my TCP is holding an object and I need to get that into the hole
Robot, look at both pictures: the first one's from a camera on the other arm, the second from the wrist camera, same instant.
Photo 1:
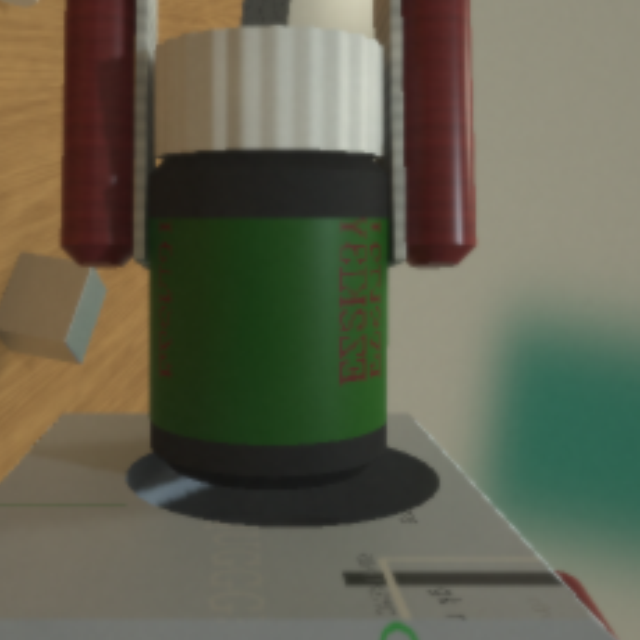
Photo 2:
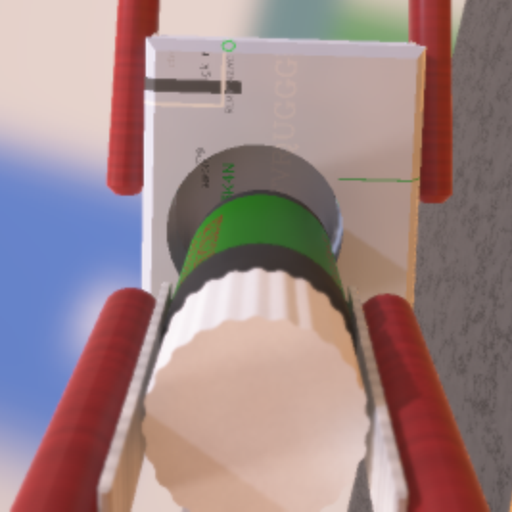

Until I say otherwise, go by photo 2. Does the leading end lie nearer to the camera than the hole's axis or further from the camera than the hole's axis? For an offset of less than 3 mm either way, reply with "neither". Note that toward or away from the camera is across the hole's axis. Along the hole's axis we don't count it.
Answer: Further

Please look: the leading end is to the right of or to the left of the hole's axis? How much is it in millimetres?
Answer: Right, 1 mm
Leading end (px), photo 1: (267, 458)
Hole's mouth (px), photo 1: (281, 471)
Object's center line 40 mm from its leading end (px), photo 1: (267, 109)
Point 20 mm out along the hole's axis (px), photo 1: (281, 289)
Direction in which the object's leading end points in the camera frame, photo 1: [0.00, 1.00, 0.04]
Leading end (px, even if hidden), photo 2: (261, 255)
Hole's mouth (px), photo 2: (254, 231)
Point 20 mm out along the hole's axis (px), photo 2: (251, 278)
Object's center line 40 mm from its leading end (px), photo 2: (257, 389)
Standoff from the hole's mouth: 0 mm
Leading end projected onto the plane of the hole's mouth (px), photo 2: (261, 254)
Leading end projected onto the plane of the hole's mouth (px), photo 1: (267, 459)
